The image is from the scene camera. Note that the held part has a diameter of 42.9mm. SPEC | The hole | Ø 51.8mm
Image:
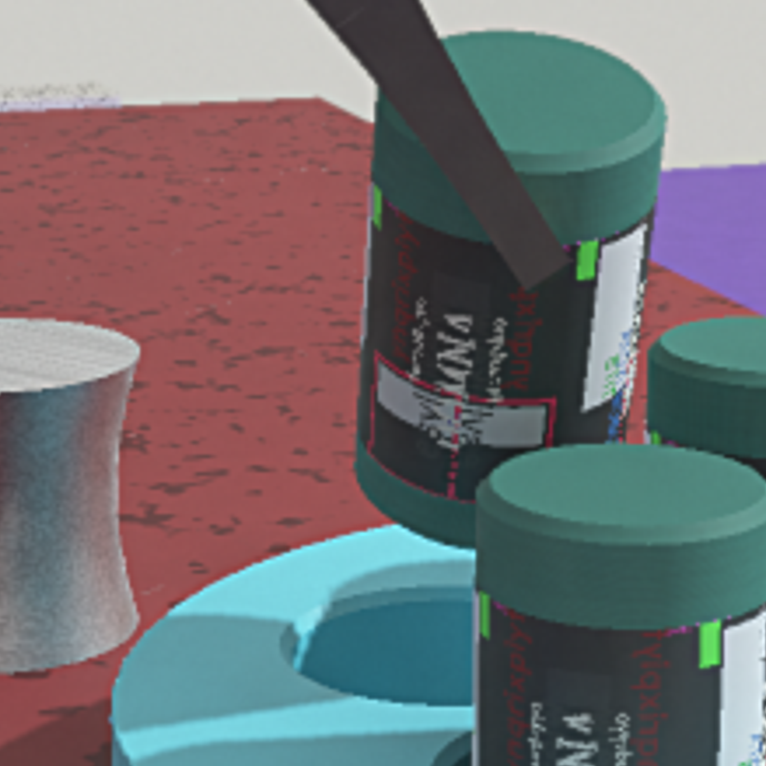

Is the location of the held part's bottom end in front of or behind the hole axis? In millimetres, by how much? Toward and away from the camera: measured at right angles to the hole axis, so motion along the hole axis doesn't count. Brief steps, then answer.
Leading end at [486, 479], hole at [448, 642]
Gap along the axis ≈ 28.8 mm
Pushed straight in, it lands at [484, 646]
Its miss has a component of 4.3 px toward the viewer
Scale that way ≈ 2.17 px/mm
Offset = 4.3 / 2.17 = 2.0 mm
Answer: 2.0 mm in front
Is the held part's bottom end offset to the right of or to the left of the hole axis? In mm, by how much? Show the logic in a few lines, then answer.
Leading end at [486, 479], hole at [448, 642]
Gap along the axis ≈ 28.8 mm
Pushed straight in, it lands at [484, 646]
Its miss has a component of 35.8 px to the right
Scale that way ≈ 6.07 px/mm
Offset = 35.8 / 6.07 = 5.9 mm
Answer: 5.9 mm right
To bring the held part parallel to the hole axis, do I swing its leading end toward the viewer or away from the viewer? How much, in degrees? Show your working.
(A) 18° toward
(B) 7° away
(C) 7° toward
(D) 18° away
If it were straight, the held part would be seen about 73° from end-on
It's seen about 55° from end-on
Its top leans 73 - 55 = 18° toward the viewer, so its leading end points away from the viewer
Answer: A
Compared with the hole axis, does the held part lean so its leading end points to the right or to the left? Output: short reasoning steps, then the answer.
Leading end at [486, 479]
50 mm back along its center line: [511, 209]
If it were straight, that would be at [490, 173]
The difference has a component of 20.9 px to the right
At about 6.54 px/mm, that's 20.9 / 6.54 = 3.2 mm
Its top leans asin(3.2 / 50) = 4° that way, so its leading end points to the left
Answer: Left
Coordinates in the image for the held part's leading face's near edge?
[483, 551]
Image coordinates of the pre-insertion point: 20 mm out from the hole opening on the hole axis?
[449, 527]
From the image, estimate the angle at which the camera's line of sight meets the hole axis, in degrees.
69
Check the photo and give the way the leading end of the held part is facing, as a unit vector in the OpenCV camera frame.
[-0.09, 0.81, 0.58]
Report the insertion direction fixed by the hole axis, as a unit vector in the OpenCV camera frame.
[-0.02, 0.95, 0.30]
